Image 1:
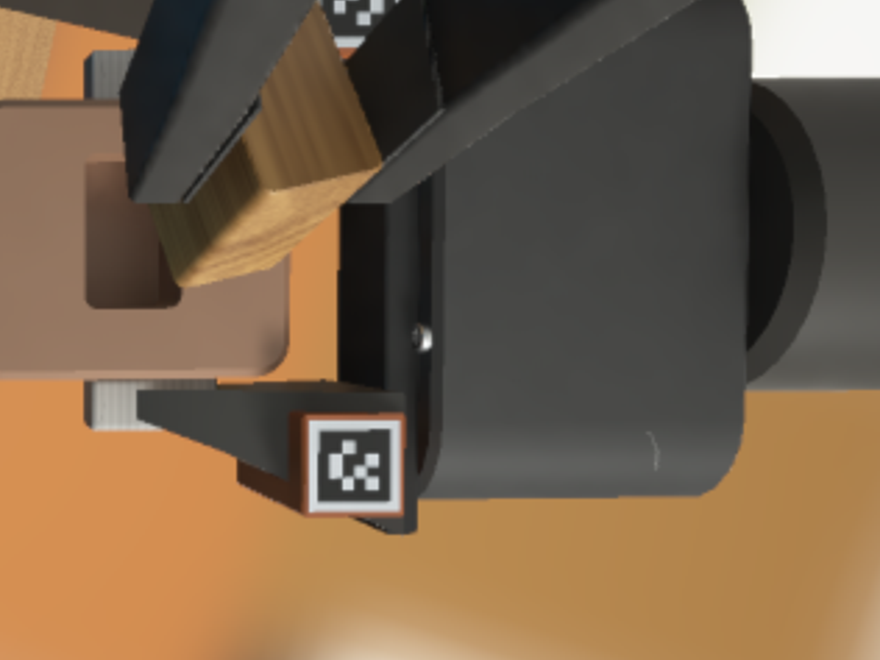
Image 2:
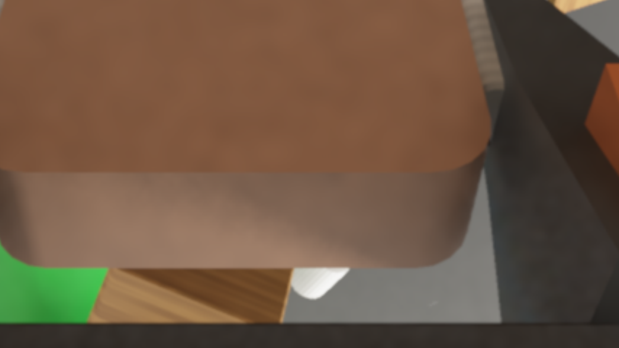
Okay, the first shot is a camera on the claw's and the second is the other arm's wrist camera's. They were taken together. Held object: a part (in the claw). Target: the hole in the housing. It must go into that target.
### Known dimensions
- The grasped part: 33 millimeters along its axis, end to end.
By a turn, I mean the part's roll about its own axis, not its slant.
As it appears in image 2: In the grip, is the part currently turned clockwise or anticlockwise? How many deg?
13.4° clockwise
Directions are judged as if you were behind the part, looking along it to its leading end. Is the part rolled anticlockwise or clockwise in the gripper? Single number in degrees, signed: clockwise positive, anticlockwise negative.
-13.4
